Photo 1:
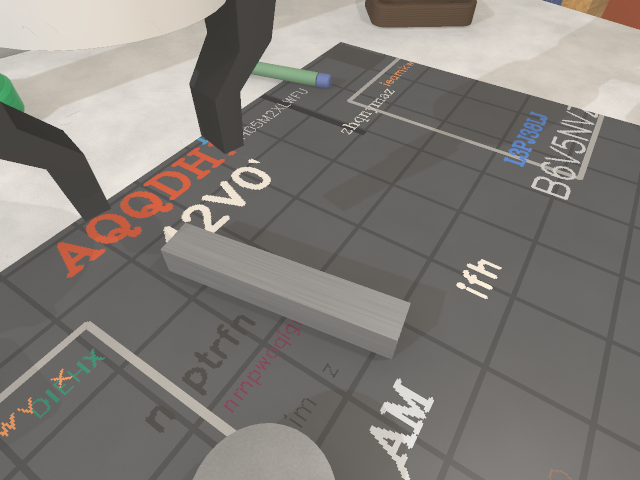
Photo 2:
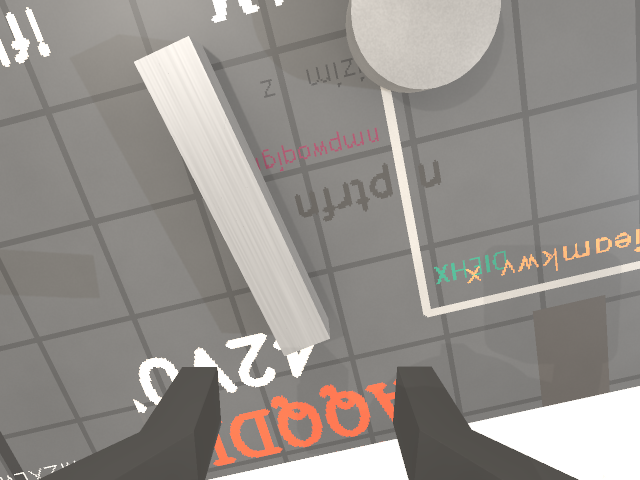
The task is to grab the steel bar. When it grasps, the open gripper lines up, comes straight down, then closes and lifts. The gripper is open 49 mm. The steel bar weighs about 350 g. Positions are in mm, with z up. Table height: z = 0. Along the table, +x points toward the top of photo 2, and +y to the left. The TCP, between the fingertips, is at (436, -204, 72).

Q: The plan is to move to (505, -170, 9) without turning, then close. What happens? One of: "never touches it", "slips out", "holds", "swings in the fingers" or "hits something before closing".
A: holds

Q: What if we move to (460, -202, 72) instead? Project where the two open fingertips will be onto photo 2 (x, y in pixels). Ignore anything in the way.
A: (204, 316) and (391, 316)

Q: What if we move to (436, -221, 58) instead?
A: (282, 366) and (438, 365)

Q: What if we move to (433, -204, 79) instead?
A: (214, 423) and (399, 422)
